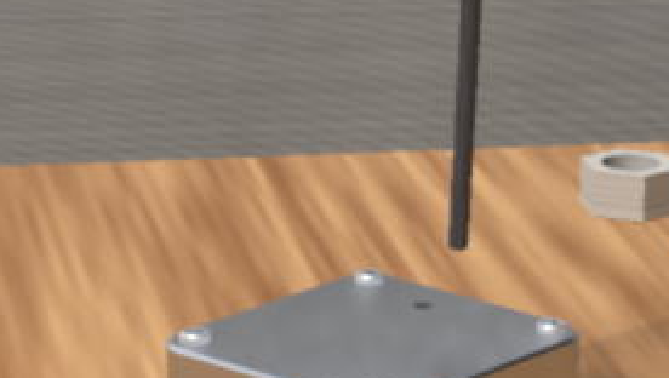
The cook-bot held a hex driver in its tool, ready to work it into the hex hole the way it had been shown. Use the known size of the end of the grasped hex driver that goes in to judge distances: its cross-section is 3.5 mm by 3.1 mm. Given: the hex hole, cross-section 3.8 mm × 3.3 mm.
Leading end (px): (457, 247)
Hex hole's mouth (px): (422, 305)
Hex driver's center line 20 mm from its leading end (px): (463, 138)
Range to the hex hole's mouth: 58.1 cm
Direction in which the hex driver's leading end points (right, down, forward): [-0.07, 0.94, 0.33]
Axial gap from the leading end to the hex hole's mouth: 13.4 mm
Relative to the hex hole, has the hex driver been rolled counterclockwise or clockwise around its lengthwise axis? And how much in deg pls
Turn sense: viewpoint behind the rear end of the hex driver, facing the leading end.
Unclear from this view: somewhere between 35 degrees clockwise and 21 degrees counterclockwise. I'd look again from closer, or from another side.
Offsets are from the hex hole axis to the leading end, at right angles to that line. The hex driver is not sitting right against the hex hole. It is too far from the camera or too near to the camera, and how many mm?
Too near to the camera, by 8.3 mm.
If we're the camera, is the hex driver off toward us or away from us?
toward us
